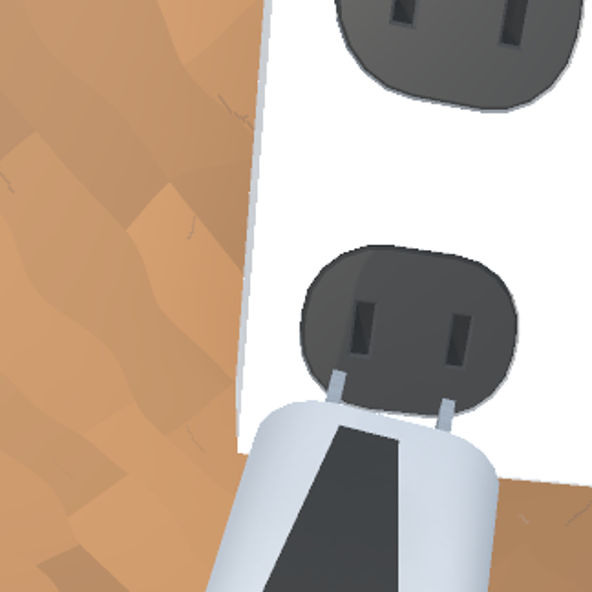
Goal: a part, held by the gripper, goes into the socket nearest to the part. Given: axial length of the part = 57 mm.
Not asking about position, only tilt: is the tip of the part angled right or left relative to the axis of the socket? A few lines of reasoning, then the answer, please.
Tip at (390, 404)
10 mm back along its center line: (379, 459)
If it were straight, that would be at (399, 444)
The difference has a component of 24.1 px left
At about 9.04 px/mm, that's 24.1 / 9.04 = 2.7 mm
Its rear end leans asin(2.7 / 10) = 16° that way, so its tip points right
=> right
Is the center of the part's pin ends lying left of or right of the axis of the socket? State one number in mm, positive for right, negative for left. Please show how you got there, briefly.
Tip at (390, 404), socket at (411, 335)
Gap along the axis ≈ 22.6 mm
Pushed straight in, it lands at (372, 327)
Its miss has a component of 36.0 px left
Scale that way ≈ 7.68 px/mm
Offset = 36.0 / 7.68 = 4.7 mm
=> -4.7
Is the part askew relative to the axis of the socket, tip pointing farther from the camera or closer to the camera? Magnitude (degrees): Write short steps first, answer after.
Tip at (390, 404)
10 mm back along its center line: (379, 459)
If it were straight, that would be at (399, 444)
The difference has a component of 11.0 px farther from the camera
At about 8.07 px/mm, that's 11.0 / 8.07 = 1.4 mm
Its rear end leans asin(1.4 / 10) = 8° that way, so its tip points closer to the camera
=> closer, 8 degrees
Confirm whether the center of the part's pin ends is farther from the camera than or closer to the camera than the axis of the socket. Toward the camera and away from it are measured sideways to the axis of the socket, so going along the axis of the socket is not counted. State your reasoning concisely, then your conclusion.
Tip at (390, 404), socket at (411, 335)
Gap along the axis ≈ 22.6 mm
Pushed straight in, it lands at (372, 327)
Its miss has a component of 17.3 px closer to the camera
Scale that way ≈ 7.3 px/mm
Offset = 17.3 / 7.3 = 2.4 mm
=> closer
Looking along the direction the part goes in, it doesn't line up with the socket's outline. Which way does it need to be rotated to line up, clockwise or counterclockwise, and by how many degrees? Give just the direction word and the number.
counterclockwise 3
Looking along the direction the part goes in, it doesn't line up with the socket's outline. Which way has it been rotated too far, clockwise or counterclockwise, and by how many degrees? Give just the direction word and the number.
clockwise 3
